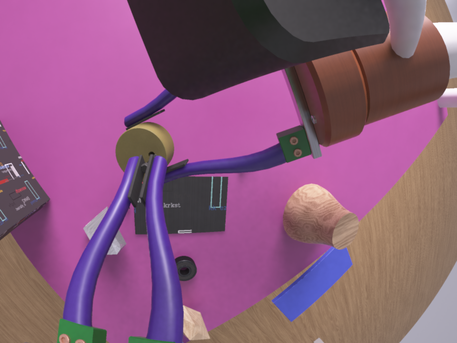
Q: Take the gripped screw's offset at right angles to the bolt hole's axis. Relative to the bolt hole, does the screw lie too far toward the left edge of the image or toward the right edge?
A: It lies too far toward the right edge.
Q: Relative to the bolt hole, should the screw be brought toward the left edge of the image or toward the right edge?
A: It should be brought toward the left edge.
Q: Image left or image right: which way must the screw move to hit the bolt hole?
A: Image left
